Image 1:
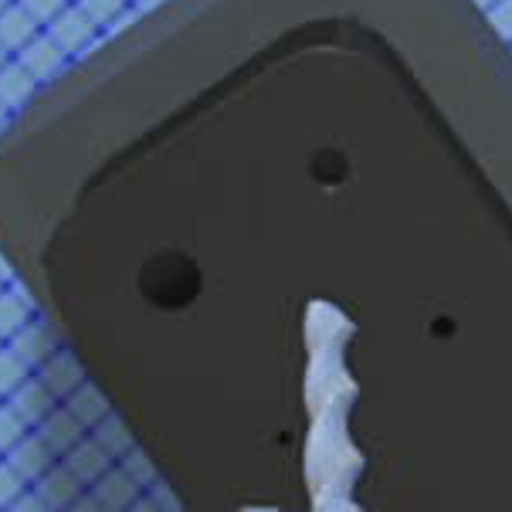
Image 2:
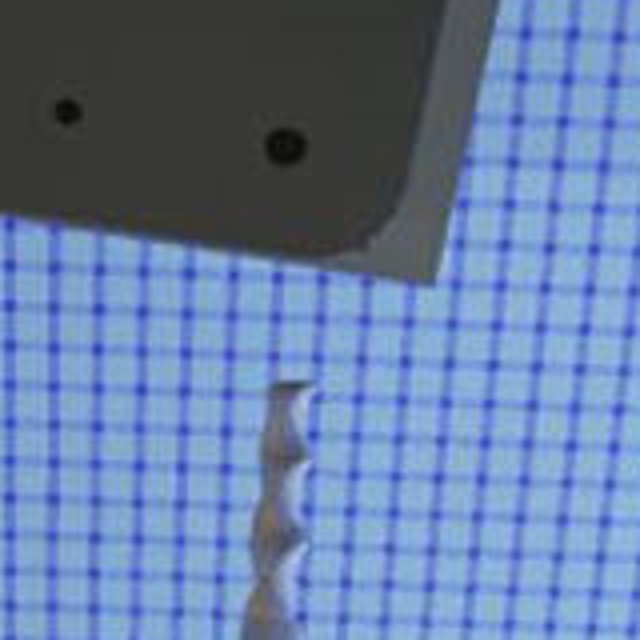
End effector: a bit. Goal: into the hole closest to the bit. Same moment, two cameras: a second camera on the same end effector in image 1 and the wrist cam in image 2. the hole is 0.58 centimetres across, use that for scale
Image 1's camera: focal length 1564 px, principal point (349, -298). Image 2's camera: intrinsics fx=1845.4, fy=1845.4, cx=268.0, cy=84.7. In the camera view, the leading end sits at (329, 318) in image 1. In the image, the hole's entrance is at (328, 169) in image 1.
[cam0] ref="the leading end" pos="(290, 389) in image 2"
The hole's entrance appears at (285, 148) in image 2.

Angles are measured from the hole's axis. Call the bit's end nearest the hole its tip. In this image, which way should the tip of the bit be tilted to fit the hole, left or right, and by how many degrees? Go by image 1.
Right, 3 degrees
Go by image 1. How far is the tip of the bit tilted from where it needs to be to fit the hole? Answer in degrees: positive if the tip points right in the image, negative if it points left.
-3°
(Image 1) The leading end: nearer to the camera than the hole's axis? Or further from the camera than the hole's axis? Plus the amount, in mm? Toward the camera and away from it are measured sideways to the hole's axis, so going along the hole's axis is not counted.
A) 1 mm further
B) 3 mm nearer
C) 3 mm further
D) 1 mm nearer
B
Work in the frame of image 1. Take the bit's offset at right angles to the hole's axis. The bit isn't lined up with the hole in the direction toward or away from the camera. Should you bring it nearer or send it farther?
Farther
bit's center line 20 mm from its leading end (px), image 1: (332, 405)
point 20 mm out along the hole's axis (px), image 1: (323, 216)
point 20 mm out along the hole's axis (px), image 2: (286, 207)
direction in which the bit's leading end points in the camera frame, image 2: [0.05, -0.36, 0.93]
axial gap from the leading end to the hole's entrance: 60 mm
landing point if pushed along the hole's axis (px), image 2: (285, 172)
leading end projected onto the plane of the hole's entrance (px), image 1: (344, 152)
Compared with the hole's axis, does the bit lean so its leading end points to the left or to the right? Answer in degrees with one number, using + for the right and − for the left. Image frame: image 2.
3
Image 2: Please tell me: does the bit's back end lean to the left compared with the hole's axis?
yes
